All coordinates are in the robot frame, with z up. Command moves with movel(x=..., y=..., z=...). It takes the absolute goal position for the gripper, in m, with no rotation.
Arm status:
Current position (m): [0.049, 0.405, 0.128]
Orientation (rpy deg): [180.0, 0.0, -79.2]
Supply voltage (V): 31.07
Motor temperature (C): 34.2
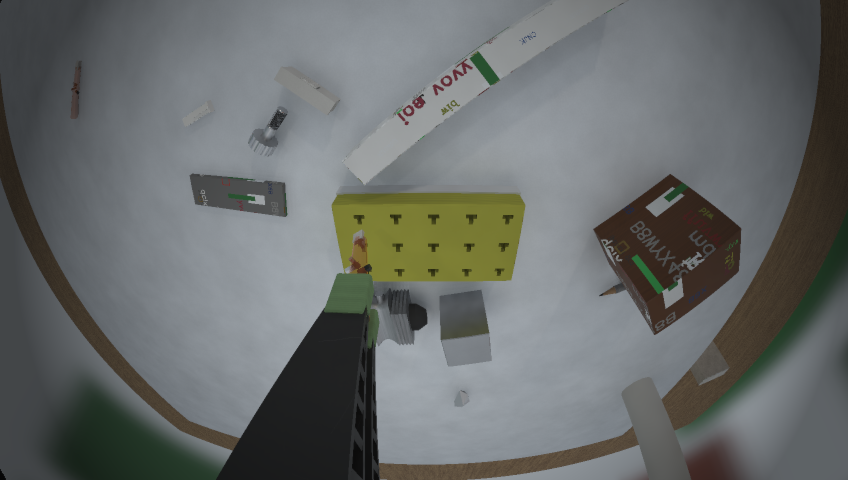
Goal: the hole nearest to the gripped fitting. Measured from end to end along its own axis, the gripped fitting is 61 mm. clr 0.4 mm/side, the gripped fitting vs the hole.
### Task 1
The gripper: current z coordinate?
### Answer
0.128 m

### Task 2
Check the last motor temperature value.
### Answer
34.2 C

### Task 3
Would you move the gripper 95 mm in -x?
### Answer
movel(x=-0.046, y=0.405, z=0.128)
